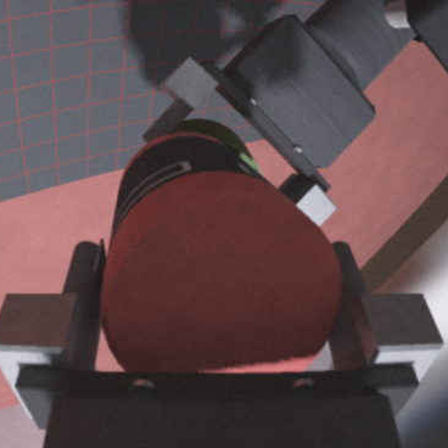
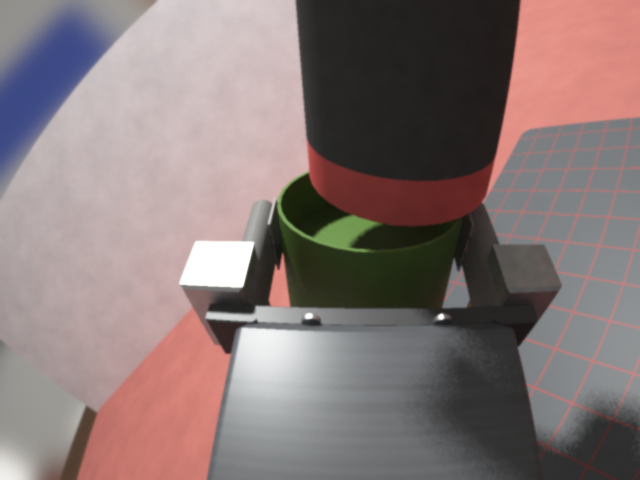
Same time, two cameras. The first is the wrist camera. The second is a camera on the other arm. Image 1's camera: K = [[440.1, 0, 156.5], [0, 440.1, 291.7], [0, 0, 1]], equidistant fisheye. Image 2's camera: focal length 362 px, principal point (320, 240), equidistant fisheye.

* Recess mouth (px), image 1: (201, 201)
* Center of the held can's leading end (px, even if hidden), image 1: (184, 196)
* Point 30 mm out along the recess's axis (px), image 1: (204, 225)
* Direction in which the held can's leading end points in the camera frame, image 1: [-0.04, -0.46, 0.88]
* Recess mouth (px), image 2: (370, 196)
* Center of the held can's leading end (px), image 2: (399, 173)
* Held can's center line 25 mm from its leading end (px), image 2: (403, 107)
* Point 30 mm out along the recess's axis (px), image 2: (372, 115)
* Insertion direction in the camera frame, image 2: [0.04, 0.82, 0.57]
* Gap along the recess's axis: 8.6 mm
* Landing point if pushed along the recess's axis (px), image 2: (397, 194)
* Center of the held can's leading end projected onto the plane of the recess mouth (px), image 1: (184, 190)
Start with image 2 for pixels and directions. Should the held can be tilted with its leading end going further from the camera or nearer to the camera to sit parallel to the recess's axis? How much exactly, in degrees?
7° nearer
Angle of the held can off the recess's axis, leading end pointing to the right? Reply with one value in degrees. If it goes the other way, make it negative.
-1
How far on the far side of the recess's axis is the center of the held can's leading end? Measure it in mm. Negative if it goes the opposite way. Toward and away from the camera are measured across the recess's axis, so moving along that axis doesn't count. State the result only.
2.9
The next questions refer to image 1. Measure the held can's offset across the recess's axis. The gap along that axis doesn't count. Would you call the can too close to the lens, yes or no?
Yes
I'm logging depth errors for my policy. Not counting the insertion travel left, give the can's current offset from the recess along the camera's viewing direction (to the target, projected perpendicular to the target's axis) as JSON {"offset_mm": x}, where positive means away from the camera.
{"offset_mm": -6.4}
